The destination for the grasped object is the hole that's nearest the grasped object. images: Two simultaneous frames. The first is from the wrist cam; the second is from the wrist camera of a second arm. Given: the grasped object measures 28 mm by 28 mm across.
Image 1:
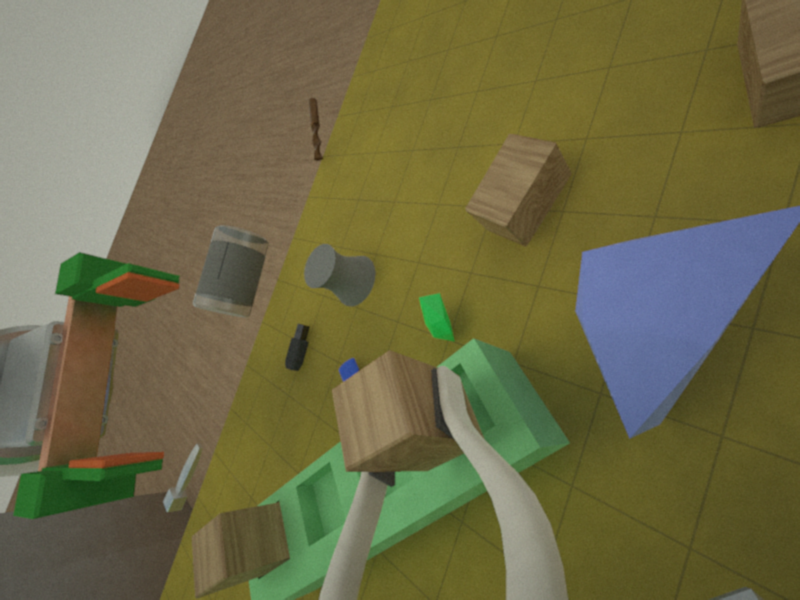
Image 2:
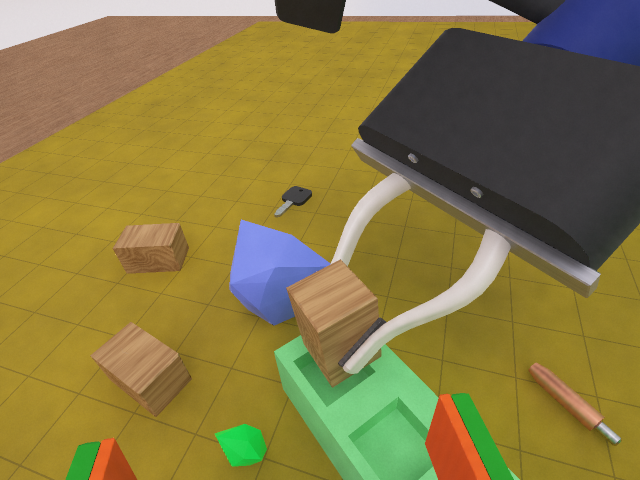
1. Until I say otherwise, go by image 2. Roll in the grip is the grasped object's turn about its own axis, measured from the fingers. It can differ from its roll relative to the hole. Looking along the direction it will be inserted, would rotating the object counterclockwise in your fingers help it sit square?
Yes
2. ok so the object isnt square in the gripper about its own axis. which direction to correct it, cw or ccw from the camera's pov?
ccw
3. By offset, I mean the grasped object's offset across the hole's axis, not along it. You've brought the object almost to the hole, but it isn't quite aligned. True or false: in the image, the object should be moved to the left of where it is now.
True
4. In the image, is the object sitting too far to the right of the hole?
Yes
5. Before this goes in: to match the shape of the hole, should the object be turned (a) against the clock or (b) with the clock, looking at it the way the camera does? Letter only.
a
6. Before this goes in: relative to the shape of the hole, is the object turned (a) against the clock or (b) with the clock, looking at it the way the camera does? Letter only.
b
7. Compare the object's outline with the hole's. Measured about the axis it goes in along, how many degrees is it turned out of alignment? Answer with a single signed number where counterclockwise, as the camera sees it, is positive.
-5 degrees
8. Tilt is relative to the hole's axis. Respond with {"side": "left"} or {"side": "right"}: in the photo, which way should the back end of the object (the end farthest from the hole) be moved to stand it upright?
{"side": "right"}
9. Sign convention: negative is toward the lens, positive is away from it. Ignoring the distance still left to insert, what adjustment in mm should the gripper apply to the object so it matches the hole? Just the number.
-3
